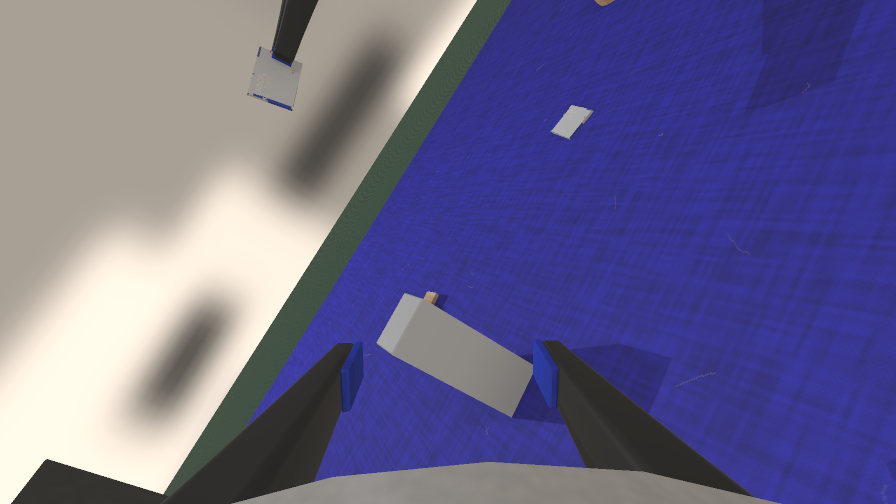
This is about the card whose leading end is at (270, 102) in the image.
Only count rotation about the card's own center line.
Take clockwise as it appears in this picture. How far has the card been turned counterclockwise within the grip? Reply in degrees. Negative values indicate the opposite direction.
4

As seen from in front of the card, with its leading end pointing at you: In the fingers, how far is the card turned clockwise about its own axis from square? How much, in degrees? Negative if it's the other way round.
-4
